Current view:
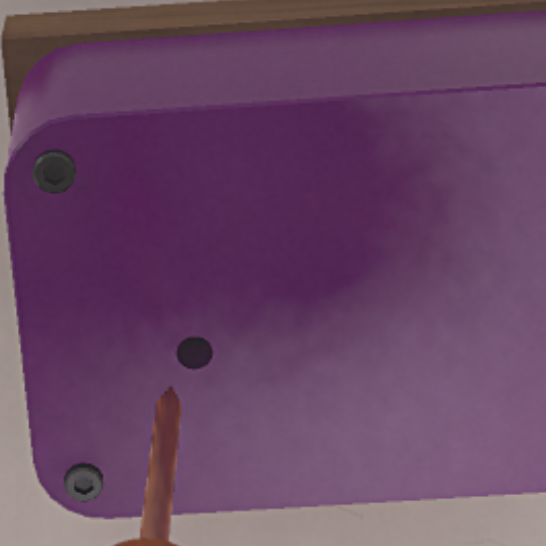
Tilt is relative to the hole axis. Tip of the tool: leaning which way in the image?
Right
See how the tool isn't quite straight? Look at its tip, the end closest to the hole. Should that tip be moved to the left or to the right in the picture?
Left
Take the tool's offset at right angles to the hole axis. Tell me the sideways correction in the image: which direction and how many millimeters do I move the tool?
Right, 2.8 mm
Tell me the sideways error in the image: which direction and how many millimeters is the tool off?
Left, 2.8 mm
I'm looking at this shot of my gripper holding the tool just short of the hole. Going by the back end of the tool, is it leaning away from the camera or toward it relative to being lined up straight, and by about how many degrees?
Away from the camera, 2°
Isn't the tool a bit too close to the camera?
No
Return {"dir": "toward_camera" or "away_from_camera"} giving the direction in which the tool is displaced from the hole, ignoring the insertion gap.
{"dir": "away_from_camera"}
